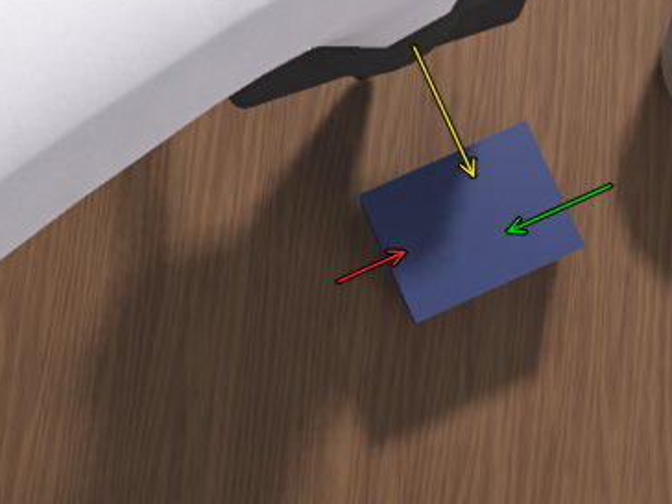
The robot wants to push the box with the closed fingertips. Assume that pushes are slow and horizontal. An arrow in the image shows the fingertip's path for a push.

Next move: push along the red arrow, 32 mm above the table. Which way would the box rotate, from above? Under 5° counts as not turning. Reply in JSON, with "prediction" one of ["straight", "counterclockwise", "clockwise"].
{"prediction": "straight"}
